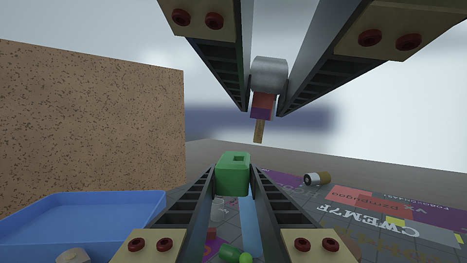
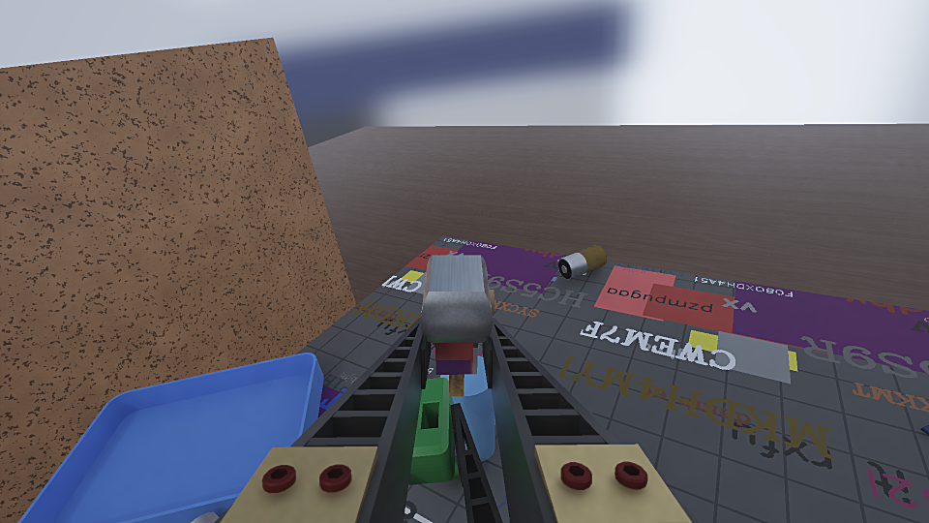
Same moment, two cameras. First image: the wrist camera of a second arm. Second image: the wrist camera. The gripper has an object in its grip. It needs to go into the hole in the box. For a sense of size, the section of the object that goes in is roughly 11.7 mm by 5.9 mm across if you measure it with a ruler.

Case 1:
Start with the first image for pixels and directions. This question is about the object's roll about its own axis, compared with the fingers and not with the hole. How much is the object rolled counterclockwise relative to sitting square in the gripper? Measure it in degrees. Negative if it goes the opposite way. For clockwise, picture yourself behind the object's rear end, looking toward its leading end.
0
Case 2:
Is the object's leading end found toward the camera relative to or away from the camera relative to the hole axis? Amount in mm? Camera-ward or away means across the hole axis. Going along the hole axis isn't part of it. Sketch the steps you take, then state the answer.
The first image: leading end at (257,141), hole at (238,158)
The second image: leading end at (456,385), hole at (430,414)
Let g be the gap along the axis, d the offset away from the first image's camera, and s the offset to the right in the first image
s ≈ 13.0 mm
In the first image it looks 11.9 mm out along the axis: 0.96 g + 0.27 d - 0.01 s = 11.9
In the second image it looks 7.6 mm out along the axis: 0.65 g + 0.74 d - 0.17 s = 7.6
Solving: g = 11.7 mm, d = 3.0 mm
So: 3.0 mm away
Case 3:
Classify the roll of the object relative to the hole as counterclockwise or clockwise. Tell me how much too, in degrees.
0 degrees
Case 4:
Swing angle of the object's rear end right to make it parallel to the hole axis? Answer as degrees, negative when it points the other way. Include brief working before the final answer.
Leading end at (257,141)
50 mm back along its center line: (268,69)
If it were straight, that would be at (258,69)
The difference has a component of 9.9 px right
At about 1.49 px/mm, that's 9.9 / 1.49 = 6.6 mm
Its rear end leans asin(6.6 / 50) = 8° that way, so its leading end points left
So: -8
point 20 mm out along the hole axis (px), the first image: (238,130)
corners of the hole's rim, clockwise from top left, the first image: (234,155), (244,155), (243,160), (232,160)
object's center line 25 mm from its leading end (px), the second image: (456,340)
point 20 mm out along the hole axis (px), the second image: (421,381)
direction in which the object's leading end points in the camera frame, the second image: [-0.01, 0.86, 0.52]
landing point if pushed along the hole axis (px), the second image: (460,404)
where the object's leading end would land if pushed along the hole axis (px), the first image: (256,157)
